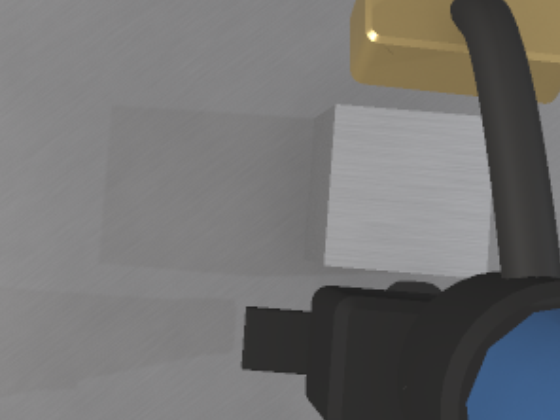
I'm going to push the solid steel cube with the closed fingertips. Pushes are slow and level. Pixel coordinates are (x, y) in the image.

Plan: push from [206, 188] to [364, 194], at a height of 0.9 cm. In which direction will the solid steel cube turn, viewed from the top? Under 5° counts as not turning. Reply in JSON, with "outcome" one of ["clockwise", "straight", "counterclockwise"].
{"outcome": "straight"}

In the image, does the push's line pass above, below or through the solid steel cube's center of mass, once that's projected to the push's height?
Through it

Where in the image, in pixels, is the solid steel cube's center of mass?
[394, 192]

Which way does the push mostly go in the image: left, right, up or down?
right
